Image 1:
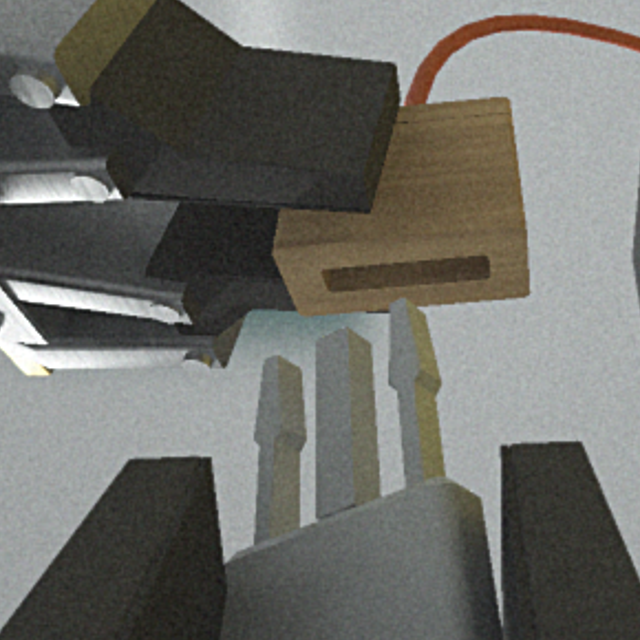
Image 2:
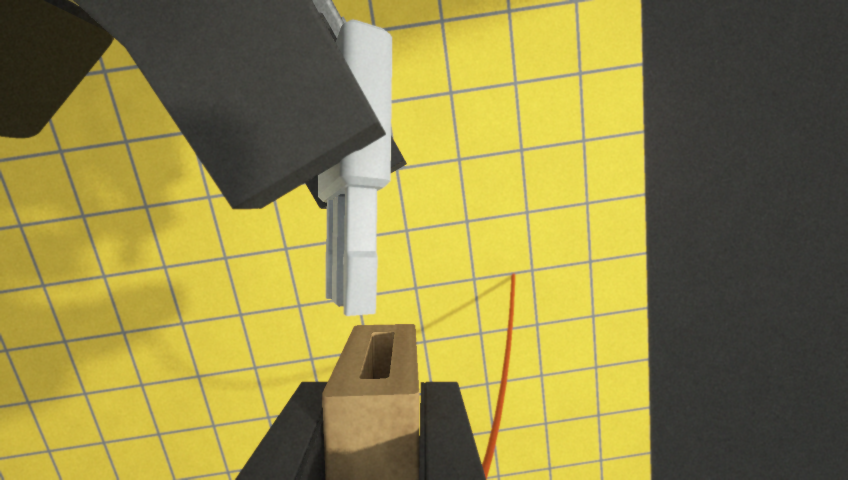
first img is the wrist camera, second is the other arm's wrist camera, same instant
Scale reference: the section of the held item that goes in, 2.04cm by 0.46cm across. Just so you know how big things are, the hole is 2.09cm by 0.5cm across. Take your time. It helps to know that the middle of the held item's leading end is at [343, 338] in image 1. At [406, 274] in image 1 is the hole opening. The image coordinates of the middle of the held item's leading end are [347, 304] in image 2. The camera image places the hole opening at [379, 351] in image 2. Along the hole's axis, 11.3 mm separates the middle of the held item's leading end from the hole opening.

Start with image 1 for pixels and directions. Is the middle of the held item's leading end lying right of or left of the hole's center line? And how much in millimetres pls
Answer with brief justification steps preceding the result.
Tip at [343, 338], hole at [406, 274]
Gap along the axis ≈ 11.3 mm
Pushed straight in, it lands at [351, 255]
Its miss has a component of 56.1 px left
Scale that way ≈ 8.21 px/mm
Offset = 56.1 / 8.21 = 6.8 mm
Answer: Left, 6.8 mm

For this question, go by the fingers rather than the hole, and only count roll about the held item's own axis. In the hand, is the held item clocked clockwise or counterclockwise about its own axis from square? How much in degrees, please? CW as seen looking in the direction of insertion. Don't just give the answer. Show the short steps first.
Across its tip, its midline runs from [275, 368] to [415, 306]
Square in the fingers, that would run from [257, 349] to [427, 326]
So it's rolled about 28° counterclockwise
Answer: Counterclockwise, 28 degrees

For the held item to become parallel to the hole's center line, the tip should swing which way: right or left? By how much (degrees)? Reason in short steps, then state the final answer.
Tip at [343, 338]
20 mm back along its center line: [350, 535]
If it were straight, that would be at [325, 537]
The difference has a component of 25.4 px right
At about 11.33 px/mm, that's 25.4 / 11.33 = 2.2 mm
Its back end leans asin(2.2 / 20) = 6° that way, so its tip points left
Answer: Right, 6 degrees

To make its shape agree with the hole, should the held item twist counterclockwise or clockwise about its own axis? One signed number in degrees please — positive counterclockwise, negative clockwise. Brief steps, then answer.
Across its tip, its midline runs from [275, 368] to [415, 306]
Matched to the hole, that would run from [259, 353] to [427, 322]
So it's rolled about 23° counterclockwise
Answer: -23

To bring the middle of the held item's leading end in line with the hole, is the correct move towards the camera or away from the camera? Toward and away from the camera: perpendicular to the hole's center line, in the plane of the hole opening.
Away

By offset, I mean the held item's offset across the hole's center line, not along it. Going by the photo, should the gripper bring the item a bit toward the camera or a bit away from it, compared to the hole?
A bit away from the camera, 3.5 mm.

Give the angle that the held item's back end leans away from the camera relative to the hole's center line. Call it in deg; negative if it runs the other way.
0
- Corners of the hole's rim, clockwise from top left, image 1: [319, 269], [488, 254], [491, 278], [328, 293]
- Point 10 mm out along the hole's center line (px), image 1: [405, 346]
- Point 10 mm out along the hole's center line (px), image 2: [378, 301]
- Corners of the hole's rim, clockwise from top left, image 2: [372, 332], [394, 331], [389, 378], [358, 379]
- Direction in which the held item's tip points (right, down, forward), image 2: [-0.01, 1.00, -0.02]
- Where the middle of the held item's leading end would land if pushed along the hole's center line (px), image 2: [349, 366]

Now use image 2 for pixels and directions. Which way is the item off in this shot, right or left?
It's off to the left.

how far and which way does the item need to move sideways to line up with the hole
5.6 mm right

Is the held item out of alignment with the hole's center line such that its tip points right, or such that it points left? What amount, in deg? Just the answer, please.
Left, 2 degrees

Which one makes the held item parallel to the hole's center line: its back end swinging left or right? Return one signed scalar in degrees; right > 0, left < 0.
-2
